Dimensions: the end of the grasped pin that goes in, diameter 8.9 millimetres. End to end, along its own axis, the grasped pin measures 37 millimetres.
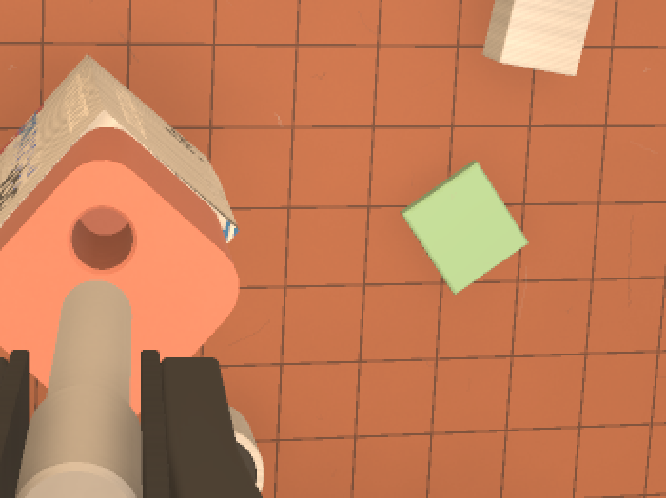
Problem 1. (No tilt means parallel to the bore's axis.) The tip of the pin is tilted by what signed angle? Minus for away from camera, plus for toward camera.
+6.4°
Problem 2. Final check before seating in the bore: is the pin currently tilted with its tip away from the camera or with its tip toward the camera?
It is tilted with its tip 6.4° toward the camera.
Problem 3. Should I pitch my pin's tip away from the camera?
Yes.
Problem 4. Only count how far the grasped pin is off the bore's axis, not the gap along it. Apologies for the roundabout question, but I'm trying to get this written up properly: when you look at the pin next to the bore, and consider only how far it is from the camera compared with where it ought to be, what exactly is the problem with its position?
It's too far from the camera
